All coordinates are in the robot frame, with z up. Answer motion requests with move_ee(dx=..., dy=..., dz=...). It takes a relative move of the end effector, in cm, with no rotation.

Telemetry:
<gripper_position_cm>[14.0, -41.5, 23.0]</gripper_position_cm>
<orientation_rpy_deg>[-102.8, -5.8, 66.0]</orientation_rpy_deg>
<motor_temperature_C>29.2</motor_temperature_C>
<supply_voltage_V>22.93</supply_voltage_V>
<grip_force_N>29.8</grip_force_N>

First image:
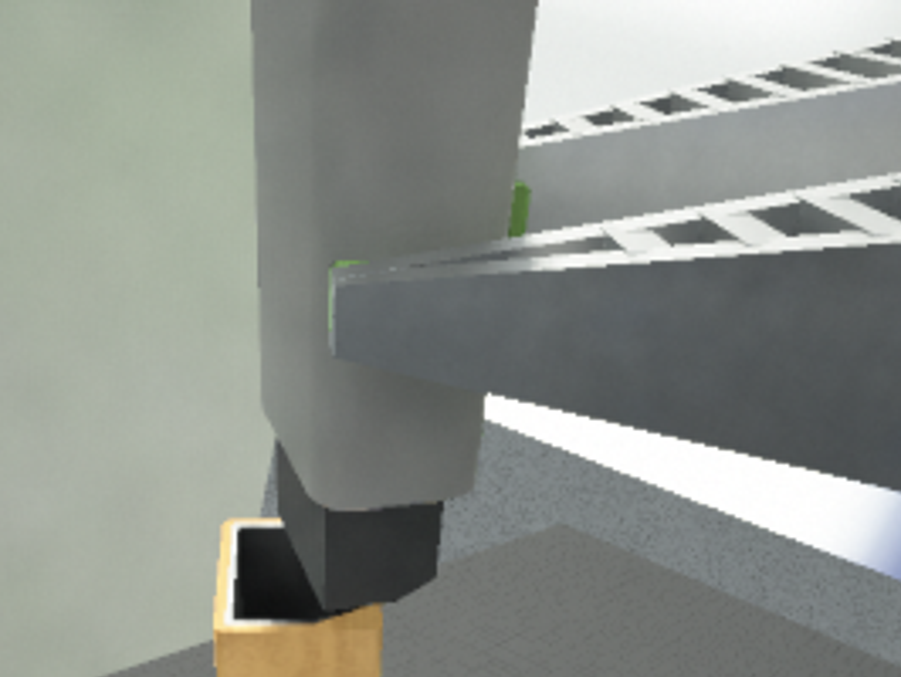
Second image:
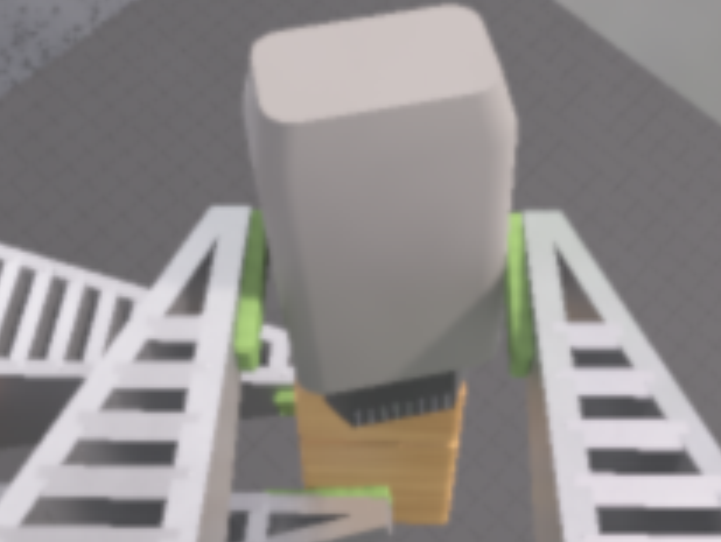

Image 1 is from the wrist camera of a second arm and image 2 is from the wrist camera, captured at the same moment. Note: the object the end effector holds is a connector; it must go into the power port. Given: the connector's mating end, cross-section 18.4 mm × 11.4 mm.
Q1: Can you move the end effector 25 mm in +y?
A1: move_ee(dx=0.0, dy=2.5, dz=0.0)
